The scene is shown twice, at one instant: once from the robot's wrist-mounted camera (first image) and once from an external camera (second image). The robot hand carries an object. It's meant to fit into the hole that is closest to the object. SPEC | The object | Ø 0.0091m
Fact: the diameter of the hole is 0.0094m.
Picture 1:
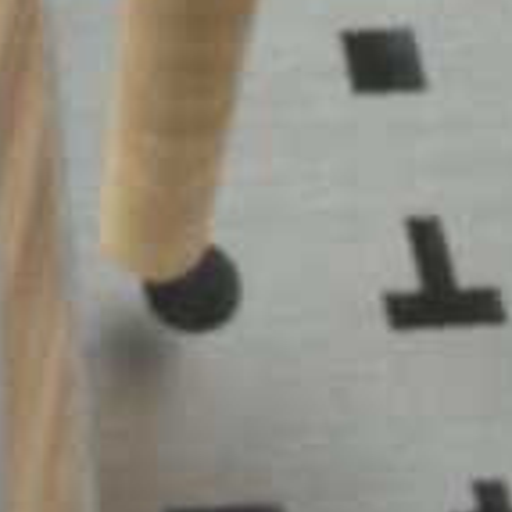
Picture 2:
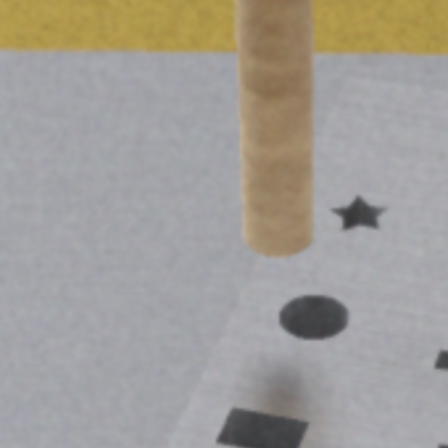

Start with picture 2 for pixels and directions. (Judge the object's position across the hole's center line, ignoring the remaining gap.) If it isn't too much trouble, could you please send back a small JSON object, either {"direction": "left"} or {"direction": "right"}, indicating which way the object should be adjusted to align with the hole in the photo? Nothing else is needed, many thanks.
{"direction": "right"}

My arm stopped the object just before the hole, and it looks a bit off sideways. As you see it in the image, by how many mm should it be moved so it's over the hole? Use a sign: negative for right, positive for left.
-4.5 mm

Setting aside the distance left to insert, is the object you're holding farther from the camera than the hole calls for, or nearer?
Farther

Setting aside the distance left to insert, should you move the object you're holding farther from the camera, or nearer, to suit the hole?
Nearer

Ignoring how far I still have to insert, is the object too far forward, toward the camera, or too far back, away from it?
It's too far back.
